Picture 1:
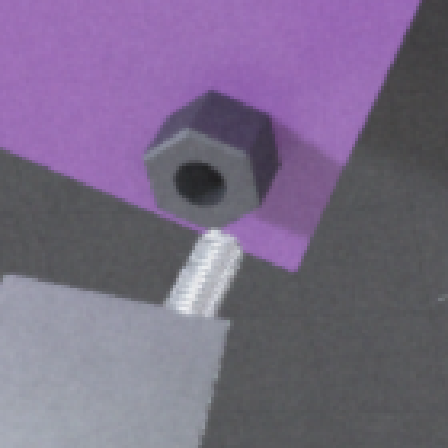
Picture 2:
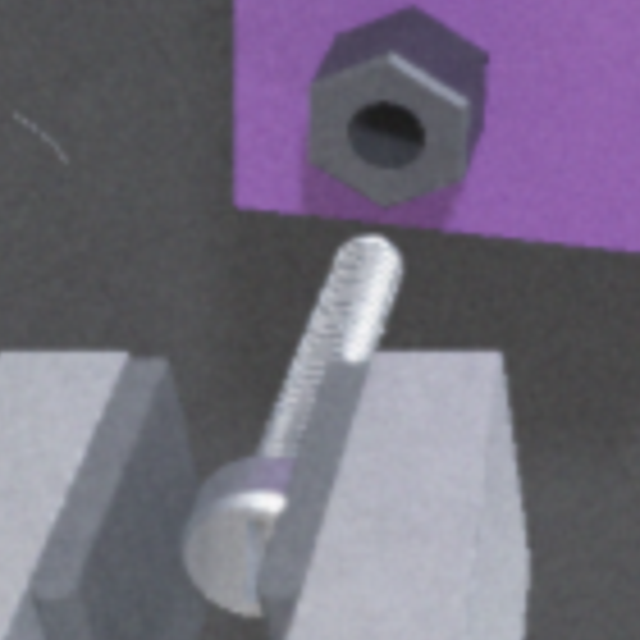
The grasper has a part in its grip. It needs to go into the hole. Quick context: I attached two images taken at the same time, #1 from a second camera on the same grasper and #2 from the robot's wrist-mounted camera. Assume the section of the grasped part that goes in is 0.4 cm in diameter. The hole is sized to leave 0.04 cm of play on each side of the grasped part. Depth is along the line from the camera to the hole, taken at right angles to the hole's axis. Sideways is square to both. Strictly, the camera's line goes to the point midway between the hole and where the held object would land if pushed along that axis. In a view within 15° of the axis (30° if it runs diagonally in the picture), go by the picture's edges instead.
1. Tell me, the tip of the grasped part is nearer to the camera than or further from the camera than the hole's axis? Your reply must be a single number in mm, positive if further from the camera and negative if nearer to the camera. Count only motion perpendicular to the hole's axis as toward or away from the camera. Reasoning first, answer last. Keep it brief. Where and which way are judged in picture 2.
Picture 2: leading end at x=370, y=263, hole at x=386, y=135
Picture 1: leading end at x=221, y=249, hole at x=200, y=184
Let g be the gap along the axis, d the offset away from picture 2's camera, and s the offset to the right in picture 2
s ≈ 2.1 mm
In picture 2 it looks 7.3 mm out along the axis: 0.53 g + 0.85 d - 0.01 s = 7.3
In picture 1 it looks 4.2 mm across the axis (right is positive): 0.98 d + 0.2 s = 4.2
Solving: g = 7.6 mm, d = 3.9 mm
Answer: 3.9
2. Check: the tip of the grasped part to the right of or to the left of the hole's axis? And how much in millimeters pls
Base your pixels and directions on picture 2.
right, 2.1 mm
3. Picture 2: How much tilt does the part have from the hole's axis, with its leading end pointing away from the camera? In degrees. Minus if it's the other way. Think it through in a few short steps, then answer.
If it were straight, the part would be seen about 35° from end-on
It's seen about 35° from end-on
Its back end leans 35 - 35 = 0°
Answer: 0
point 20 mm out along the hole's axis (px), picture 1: x=117, y=329
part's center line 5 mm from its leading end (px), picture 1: x=202, y=285
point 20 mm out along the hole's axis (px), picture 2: x=305, y=317
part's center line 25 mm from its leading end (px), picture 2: x=264, y=540
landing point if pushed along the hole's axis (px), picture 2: x=398, y=196
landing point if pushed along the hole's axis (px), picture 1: x=248, y=196
